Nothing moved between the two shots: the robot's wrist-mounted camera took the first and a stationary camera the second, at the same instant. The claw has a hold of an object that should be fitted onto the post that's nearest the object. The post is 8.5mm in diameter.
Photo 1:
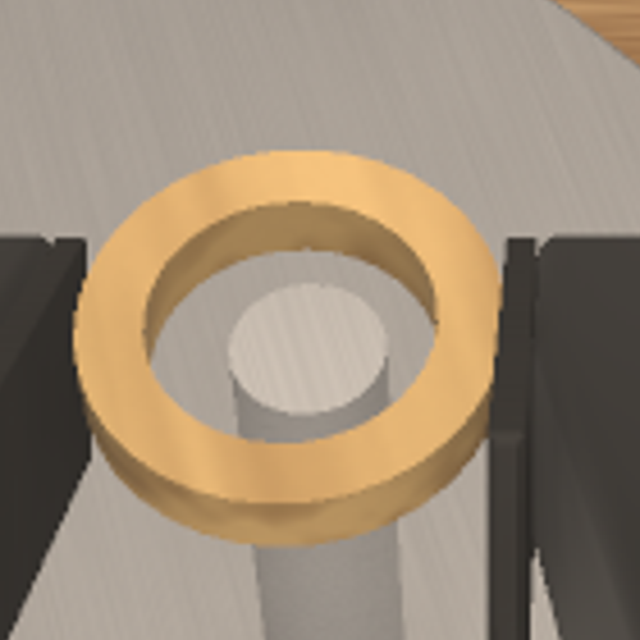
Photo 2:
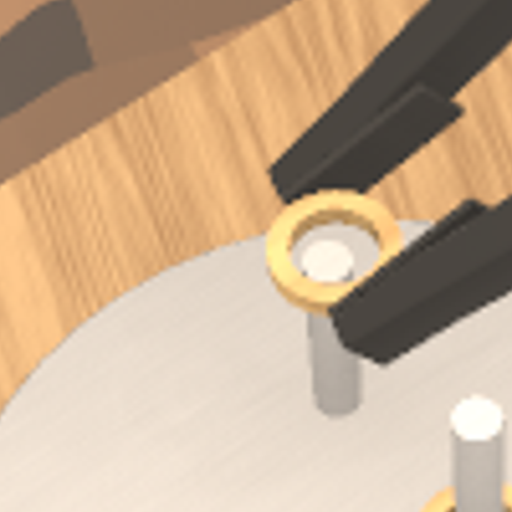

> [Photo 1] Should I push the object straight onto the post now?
Yes. It's lined up and straight, so guide it straight on.
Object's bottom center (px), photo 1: [295, 366]
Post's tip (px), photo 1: [307, 347]
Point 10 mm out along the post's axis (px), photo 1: [297, 235]
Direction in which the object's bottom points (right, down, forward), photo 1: [-0.01, 0.68, 0.73]
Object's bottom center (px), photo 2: [335, 261]
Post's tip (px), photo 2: [327, 261]
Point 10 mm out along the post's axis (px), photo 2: [324, 226]
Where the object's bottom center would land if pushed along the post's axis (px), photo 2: [335, 262]
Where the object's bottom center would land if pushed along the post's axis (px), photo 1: [295, 368]
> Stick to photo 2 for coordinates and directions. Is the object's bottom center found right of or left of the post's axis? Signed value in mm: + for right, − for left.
1
